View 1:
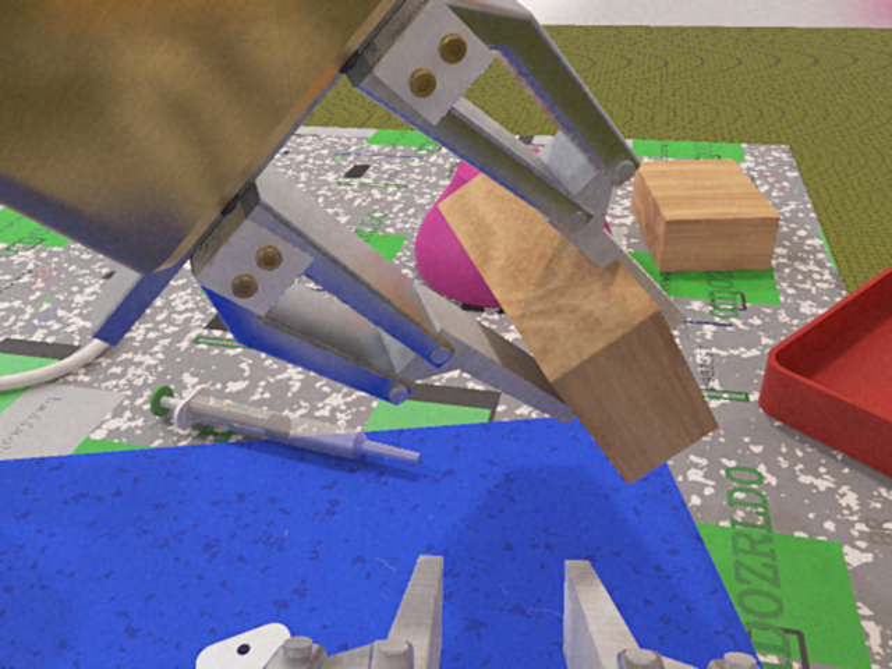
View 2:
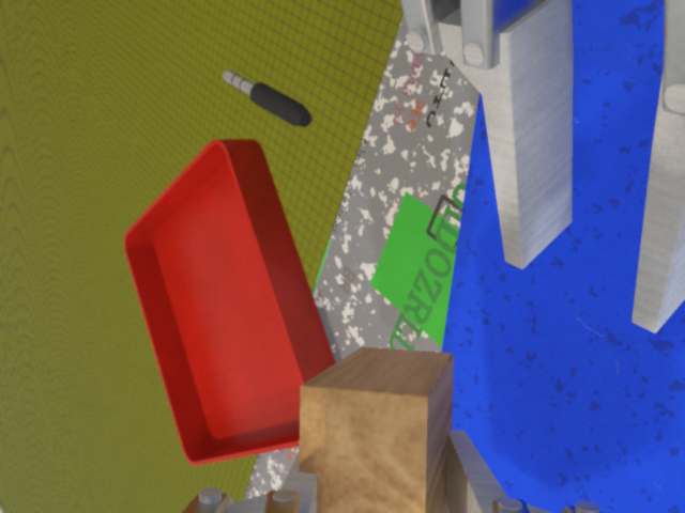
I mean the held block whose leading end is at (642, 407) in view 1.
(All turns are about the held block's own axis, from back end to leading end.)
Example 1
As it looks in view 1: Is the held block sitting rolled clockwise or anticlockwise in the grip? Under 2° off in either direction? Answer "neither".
Clockwise
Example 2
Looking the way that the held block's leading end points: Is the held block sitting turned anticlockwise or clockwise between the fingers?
Anticlockwise
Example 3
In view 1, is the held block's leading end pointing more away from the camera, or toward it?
Toward
